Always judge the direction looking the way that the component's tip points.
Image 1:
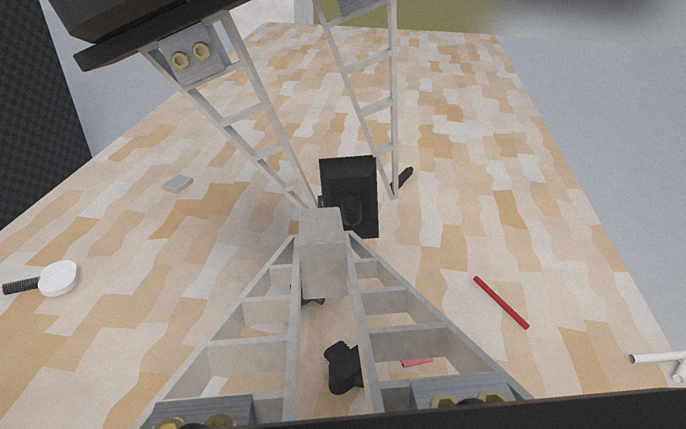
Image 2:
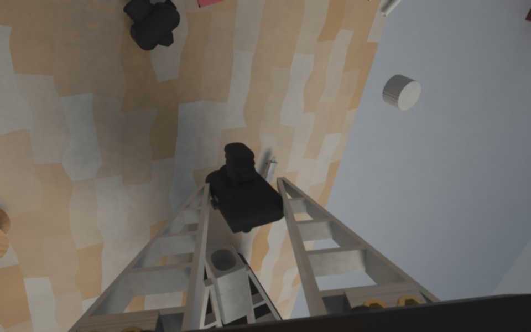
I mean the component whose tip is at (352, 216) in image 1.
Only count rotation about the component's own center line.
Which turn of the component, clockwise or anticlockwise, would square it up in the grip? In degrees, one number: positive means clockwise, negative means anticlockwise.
18
